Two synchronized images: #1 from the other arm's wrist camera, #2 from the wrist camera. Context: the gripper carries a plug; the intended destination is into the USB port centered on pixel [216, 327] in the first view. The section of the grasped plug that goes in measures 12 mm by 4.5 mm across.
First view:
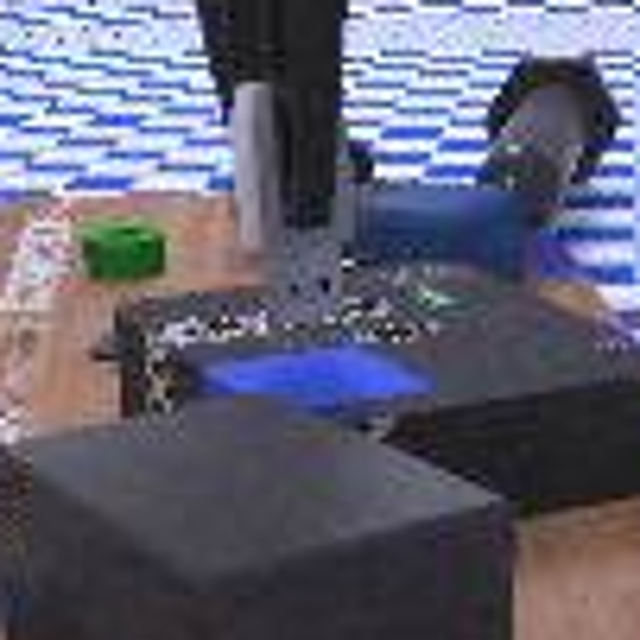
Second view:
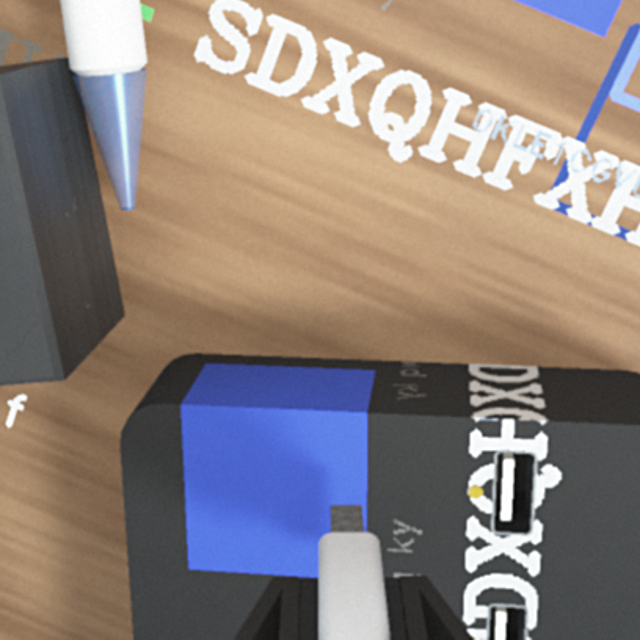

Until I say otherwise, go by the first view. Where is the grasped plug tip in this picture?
[306, 322]
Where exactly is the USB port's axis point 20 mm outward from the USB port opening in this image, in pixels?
[210, 207]
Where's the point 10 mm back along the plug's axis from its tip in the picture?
[300, 258]
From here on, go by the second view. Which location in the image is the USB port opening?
[514, 493]
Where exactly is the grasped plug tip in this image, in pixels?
[346, 541]
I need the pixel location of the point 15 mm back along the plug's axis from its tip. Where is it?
[349, 604]
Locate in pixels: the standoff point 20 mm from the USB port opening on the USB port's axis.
[523, 573]
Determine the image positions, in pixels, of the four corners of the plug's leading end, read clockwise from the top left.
[330, 503], [362, 503], [362, 579], [330, 579]
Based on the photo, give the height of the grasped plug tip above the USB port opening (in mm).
5.6
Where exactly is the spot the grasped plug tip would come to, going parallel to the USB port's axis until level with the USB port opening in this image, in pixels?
[350, 520]
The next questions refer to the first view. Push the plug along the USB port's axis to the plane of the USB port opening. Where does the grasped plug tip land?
[307, 356]
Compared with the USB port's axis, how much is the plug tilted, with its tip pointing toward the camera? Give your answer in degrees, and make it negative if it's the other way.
6
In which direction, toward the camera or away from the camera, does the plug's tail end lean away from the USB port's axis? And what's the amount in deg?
6 deg away
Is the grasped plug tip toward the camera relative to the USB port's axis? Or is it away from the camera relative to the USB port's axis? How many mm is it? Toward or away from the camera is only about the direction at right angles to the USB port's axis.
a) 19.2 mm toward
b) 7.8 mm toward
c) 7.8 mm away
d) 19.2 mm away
a
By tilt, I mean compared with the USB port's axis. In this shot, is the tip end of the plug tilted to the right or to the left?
It's tilted to the right.
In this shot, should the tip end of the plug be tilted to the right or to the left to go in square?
It should be tilted to the left.
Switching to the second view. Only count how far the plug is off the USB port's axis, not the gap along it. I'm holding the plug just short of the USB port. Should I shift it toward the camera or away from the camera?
I should shift it toward the camera.
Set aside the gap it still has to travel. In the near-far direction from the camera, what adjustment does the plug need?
Move it nearer the camera.
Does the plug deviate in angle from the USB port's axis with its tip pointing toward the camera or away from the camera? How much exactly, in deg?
1 deg away
